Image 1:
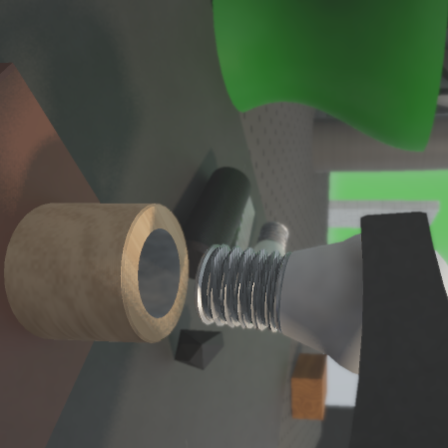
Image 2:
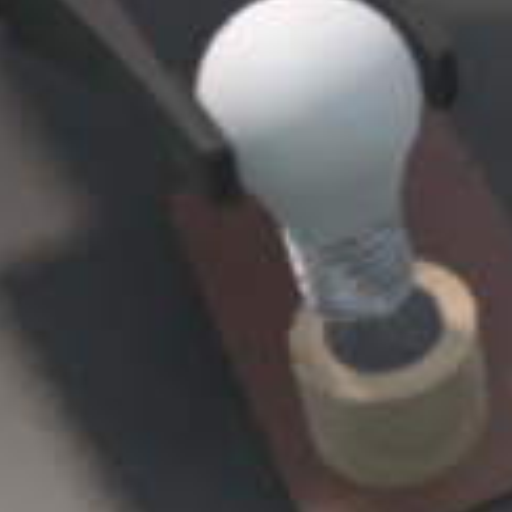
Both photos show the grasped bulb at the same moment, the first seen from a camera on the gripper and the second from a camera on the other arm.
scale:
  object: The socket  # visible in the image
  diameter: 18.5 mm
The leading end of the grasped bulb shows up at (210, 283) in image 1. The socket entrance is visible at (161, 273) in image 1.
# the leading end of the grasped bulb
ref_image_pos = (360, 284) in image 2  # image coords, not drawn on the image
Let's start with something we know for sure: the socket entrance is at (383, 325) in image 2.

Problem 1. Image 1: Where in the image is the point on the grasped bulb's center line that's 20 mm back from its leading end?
(304, 294)

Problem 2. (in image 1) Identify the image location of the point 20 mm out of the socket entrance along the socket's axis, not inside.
(256, 275)

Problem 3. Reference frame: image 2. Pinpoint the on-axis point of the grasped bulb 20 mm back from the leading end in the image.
(334, 184)

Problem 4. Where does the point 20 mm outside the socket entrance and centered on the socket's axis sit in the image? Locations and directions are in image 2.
(367, 237)

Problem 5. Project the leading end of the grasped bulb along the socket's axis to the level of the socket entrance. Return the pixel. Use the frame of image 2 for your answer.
(369, 327)

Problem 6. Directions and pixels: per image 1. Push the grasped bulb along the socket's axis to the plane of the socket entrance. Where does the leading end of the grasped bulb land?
(163, 282)

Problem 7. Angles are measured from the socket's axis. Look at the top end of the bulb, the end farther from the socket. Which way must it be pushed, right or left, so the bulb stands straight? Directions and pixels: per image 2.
Right

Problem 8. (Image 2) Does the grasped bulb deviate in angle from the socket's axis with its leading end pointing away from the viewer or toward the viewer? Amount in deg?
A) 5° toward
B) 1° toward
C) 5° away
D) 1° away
A

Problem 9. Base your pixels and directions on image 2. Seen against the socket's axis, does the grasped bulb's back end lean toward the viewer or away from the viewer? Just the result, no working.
Away

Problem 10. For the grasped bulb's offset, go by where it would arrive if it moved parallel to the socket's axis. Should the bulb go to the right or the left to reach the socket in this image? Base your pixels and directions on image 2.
The right

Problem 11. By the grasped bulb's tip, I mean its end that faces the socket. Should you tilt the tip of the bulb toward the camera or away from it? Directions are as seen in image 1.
toward

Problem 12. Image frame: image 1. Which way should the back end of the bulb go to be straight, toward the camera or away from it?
Away from the camera, by 2°.
